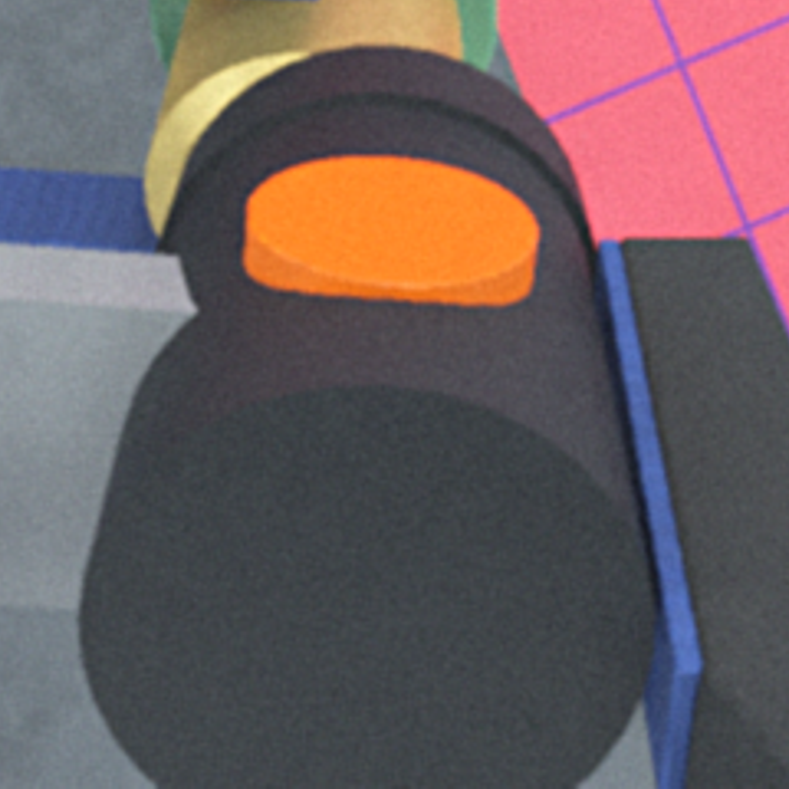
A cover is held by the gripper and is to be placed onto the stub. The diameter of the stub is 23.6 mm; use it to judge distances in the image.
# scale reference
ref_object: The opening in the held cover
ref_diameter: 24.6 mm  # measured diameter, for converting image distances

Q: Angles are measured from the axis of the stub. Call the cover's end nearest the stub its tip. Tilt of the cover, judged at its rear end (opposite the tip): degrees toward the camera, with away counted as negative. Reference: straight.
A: 11°
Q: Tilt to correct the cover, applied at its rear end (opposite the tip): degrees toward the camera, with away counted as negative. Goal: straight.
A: -11°
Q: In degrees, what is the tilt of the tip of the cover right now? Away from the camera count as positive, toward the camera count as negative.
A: +11°
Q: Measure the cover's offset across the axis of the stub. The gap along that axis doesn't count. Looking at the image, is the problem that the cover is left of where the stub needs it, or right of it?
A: It's right of it.
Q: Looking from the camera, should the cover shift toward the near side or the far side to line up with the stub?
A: Far side
